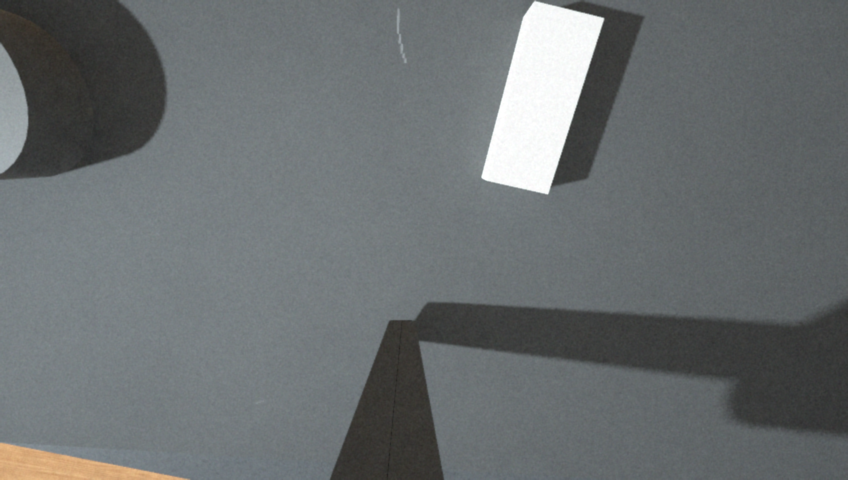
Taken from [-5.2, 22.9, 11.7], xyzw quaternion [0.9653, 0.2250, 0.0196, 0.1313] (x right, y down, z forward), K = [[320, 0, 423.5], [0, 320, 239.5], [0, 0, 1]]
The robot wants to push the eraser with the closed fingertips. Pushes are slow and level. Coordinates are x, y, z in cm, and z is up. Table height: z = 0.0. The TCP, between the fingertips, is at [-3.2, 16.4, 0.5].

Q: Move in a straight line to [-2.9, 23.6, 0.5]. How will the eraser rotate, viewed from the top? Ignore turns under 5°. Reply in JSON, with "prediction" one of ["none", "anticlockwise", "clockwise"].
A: {"prediction": "none"}
